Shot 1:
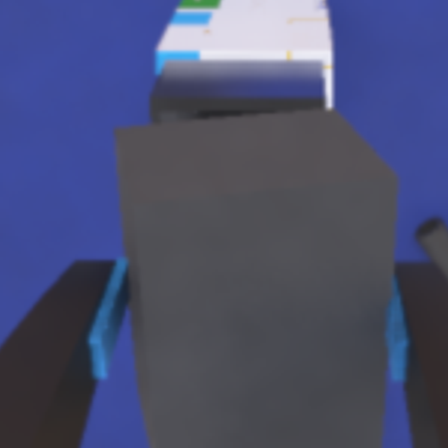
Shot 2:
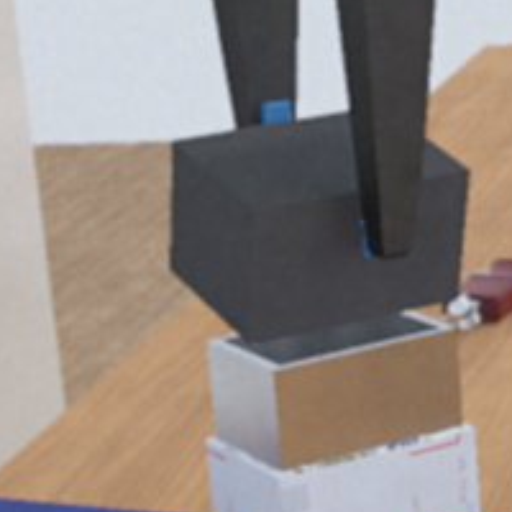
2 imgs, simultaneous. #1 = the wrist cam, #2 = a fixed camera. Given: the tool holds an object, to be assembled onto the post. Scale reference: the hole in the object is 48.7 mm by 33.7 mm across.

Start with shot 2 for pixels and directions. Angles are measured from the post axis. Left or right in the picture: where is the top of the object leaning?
Right
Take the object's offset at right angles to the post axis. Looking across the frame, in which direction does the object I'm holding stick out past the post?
To the left.
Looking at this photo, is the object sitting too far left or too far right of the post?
It's sitting too far left.
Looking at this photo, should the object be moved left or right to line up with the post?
It should be moved right.
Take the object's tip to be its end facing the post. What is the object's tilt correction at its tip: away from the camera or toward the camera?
The tip needs 13° toward the camera.
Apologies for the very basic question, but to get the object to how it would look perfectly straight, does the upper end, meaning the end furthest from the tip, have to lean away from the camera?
Yes
